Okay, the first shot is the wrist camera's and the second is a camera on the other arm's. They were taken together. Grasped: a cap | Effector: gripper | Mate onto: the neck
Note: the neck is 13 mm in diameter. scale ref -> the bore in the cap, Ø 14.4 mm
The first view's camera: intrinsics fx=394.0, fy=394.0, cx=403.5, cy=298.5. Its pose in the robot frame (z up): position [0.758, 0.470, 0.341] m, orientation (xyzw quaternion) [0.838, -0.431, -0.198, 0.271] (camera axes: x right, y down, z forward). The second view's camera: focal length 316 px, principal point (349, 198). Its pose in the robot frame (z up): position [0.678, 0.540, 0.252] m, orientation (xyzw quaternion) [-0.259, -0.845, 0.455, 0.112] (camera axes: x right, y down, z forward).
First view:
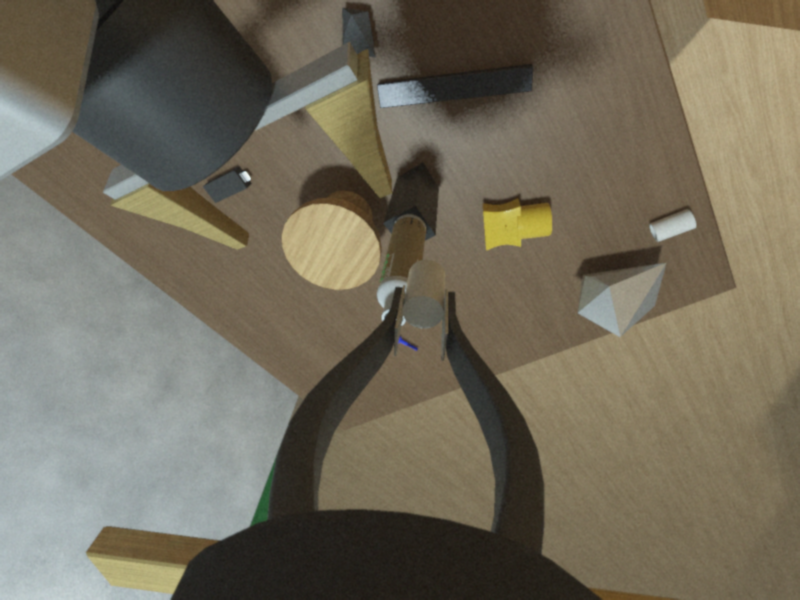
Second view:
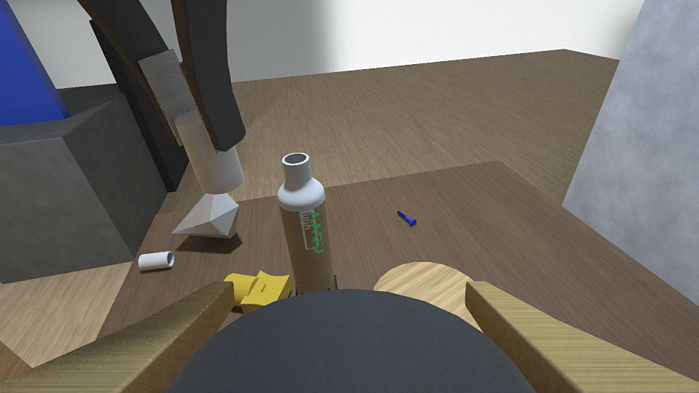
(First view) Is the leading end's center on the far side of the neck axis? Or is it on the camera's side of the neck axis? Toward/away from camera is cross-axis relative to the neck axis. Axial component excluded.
camera's side
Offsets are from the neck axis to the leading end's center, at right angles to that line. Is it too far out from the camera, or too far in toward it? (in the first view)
Too far in toward the camera, 31.9 mm.
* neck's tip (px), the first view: (393, 318)
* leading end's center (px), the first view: (427, 275)
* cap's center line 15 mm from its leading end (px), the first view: (425, 292)
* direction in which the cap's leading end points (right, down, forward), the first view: [0.11, -0.59, 0.80]
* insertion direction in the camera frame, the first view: [0.10, -0.62, 0.77]
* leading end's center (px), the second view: (223, 182)
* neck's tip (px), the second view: (295, 158)
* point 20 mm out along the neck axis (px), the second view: (288, 117)
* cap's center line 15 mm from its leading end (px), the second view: (212, 151)
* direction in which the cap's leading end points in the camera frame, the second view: [0.05, 0.80, 0.59]
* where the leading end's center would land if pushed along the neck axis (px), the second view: (223, 183)
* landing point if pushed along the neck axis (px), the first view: (427, 274)
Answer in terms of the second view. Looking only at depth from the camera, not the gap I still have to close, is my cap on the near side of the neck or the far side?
It's on the near side.
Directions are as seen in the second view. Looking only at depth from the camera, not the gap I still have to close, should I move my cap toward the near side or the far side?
Toward the far side.
